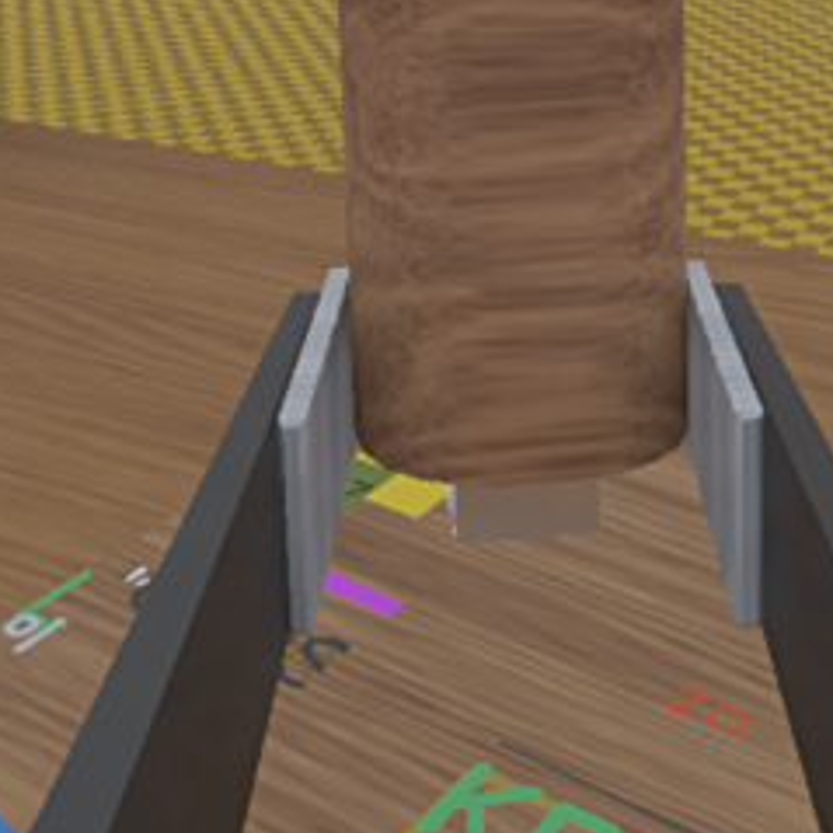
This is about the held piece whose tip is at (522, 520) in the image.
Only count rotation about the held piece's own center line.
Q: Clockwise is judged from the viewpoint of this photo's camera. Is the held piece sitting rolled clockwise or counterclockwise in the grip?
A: counterclockwise
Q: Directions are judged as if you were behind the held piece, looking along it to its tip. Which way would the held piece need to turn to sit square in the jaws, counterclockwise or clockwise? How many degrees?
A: clockwise, 8.0°
